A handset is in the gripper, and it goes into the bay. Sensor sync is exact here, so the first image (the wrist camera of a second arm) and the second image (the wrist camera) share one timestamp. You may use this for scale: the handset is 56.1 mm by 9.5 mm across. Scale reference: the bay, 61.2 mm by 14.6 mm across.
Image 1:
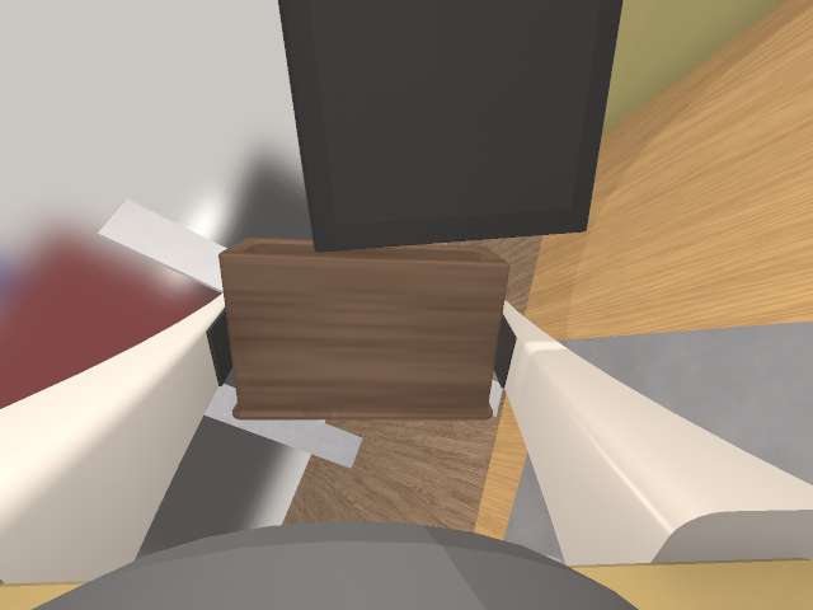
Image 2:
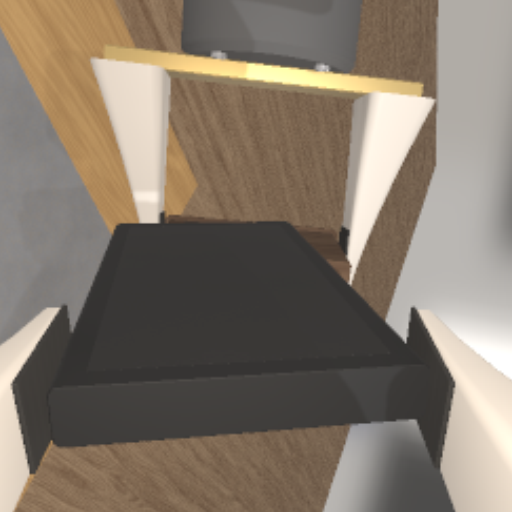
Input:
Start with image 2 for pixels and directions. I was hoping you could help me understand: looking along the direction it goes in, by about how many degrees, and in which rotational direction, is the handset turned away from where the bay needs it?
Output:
5° counterclockwise

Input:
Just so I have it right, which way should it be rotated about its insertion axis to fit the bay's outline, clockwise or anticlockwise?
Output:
Clockwise

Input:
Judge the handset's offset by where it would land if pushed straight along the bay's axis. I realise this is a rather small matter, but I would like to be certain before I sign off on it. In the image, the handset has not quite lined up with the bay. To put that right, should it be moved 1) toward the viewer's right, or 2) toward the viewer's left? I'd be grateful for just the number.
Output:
1

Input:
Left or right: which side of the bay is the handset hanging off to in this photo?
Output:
left

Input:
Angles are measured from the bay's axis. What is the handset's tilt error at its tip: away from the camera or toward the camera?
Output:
The tip is off by 3° away from the camera.

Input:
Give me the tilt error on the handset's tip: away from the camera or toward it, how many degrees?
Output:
Away from the camera, 3°

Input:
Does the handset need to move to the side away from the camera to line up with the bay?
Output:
Yes

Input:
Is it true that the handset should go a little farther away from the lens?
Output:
Yes

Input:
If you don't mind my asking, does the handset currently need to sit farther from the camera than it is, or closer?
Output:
farther

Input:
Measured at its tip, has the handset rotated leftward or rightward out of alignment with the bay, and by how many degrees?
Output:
Leftward, 6°

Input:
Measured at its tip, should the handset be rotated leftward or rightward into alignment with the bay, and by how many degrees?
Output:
Rightward, 6°
